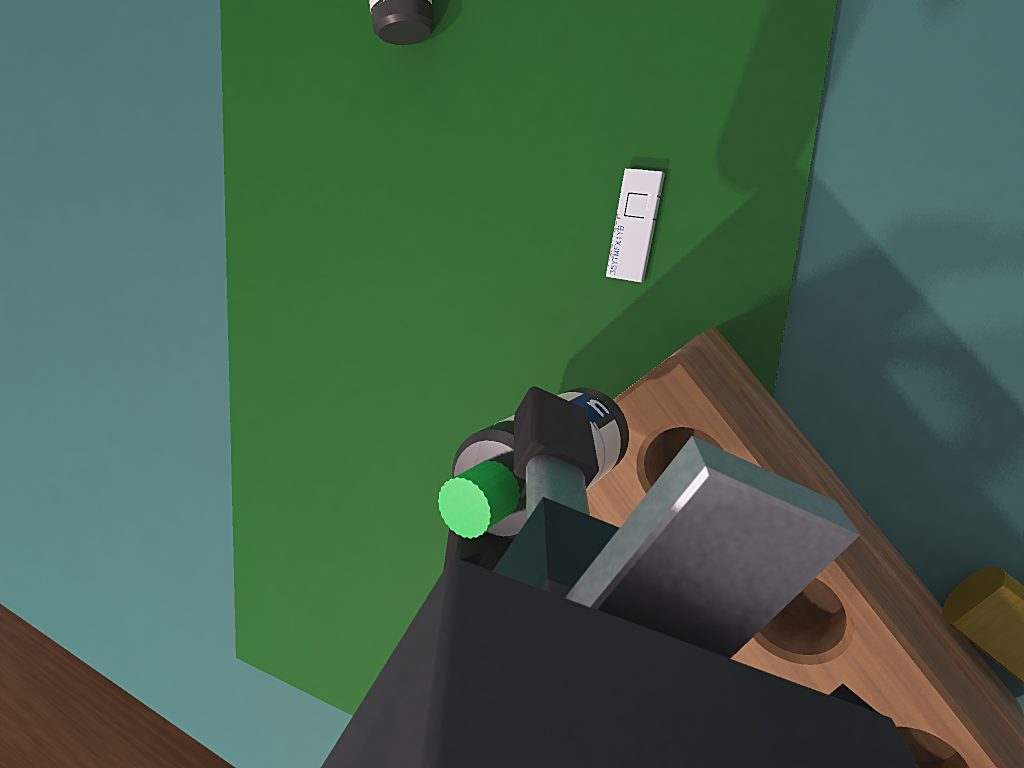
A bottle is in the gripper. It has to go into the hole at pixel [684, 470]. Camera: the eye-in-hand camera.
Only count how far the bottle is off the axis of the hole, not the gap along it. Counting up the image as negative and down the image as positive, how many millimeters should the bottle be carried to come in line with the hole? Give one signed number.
+16 mm
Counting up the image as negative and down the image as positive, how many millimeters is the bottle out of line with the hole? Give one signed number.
-16 mm
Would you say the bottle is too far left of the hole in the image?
Yes
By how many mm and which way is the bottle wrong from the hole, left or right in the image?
23 mm left
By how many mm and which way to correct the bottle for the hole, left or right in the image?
23 mm right
